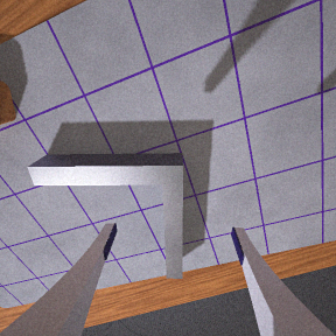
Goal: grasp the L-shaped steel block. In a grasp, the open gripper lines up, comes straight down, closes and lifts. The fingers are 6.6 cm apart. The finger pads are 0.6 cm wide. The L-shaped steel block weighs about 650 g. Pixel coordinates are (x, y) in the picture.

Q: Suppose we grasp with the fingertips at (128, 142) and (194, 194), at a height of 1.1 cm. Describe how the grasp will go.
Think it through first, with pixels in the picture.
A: Way in: clear.
The fingers overlap it by 1.4 cm from their tips.
They meet a corner or a slope.
That's too steep for friction to hold.
Answer: It slips out as the fingers close.
